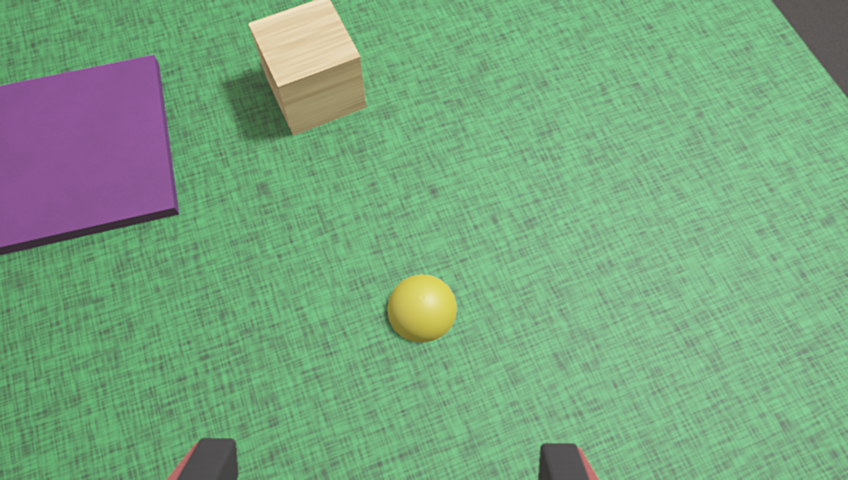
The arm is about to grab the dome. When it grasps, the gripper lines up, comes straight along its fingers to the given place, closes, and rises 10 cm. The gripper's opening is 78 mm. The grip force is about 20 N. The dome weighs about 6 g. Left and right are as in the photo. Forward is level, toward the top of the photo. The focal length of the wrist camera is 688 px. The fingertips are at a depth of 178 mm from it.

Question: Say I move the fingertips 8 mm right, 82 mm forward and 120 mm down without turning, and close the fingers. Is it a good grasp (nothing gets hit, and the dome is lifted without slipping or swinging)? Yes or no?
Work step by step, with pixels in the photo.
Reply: Open fingertips: (337, 308) and (504, 310)
Their height above the table: 14 mm
Way in: clear.
The fingers overlap it by 3 mm from their tips.
They meet a corner or a slope.
That's too steep for friction to hold.
Answer: No
